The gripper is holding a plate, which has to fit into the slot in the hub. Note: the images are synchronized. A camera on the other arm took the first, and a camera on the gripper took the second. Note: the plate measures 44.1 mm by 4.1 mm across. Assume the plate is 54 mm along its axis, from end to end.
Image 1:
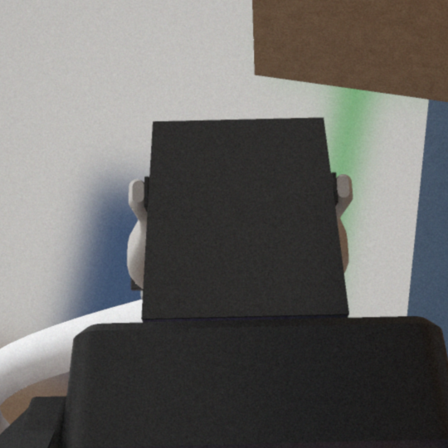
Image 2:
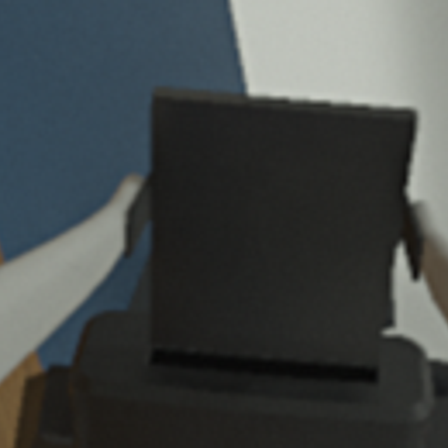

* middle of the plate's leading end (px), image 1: (245, 320)
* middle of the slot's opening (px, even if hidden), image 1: (245, 340)
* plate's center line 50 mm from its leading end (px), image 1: (238, 135)
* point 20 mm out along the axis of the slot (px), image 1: (242, 255)
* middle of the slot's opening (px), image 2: (263, 365)
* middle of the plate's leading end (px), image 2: (264, 348)
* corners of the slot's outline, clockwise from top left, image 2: (151, 346), (376, 365), (377, 383), (147, 363)
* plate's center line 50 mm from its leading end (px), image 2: (284, 122)
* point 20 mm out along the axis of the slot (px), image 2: (269, 286)
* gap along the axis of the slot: 4.5 mm
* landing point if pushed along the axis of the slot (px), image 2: (263, 365)
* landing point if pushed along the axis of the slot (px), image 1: (245, 340)
